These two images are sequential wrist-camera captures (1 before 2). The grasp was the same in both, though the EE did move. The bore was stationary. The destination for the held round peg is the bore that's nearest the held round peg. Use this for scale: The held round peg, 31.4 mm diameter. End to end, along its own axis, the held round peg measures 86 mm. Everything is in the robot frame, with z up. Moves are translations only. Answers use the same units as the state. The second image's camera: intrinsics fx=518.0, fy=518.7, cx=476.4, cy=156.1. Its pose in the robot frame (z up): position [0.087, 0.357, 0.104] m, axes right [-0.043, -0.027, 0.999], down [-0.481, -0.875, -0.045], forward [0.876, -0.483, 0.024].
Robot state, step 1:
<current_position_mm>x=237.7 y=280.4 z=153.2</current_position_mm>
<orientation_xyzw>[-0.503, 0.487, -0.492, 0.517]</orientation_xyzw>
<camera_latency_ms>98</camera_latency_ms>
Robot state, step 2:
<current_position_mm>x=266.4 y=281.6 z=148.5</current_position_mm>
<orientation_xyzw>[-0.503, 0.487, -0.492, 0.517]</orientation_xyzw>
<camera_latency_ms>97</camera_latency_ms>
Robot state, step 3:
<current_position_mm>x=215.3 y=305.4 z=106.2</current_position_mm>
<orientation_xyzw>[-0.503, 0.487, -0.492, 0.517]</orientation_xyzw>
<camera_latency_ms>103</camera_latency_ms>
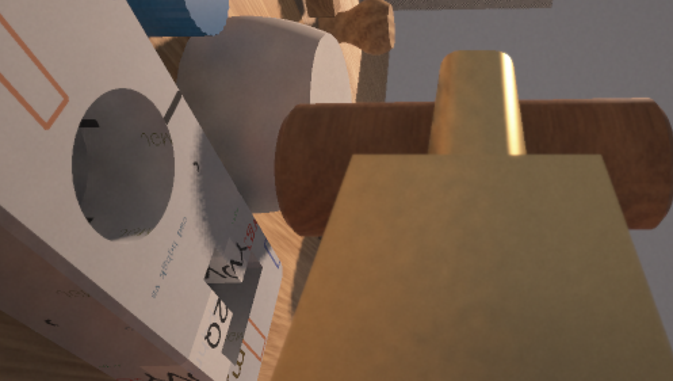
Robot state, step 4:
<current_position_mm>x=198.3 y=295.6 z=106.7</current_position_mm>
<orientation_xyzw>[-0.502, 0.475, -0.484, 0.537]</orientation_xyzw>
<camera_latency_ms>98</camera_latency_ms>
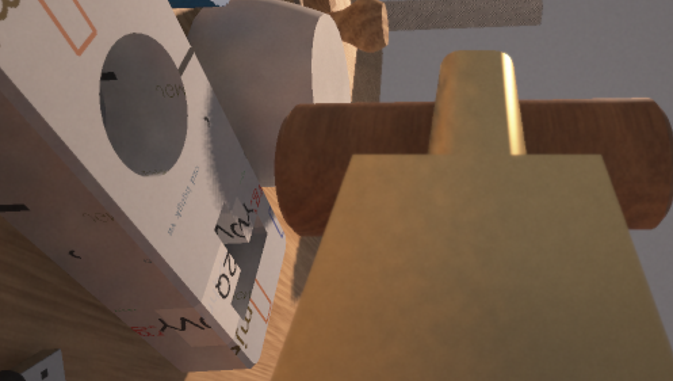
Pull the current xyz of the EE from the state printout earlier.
x=198.3 y=295.6 z=106.7
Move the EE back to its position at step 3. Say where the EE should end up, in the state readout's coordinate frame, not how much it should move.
x=215.3 y=305.4 z=106.2
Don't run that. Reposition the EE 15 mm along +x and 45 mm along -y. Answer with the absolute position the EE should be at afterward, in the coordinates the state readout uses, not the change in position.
x=213.3 y=250.6 z=106.7
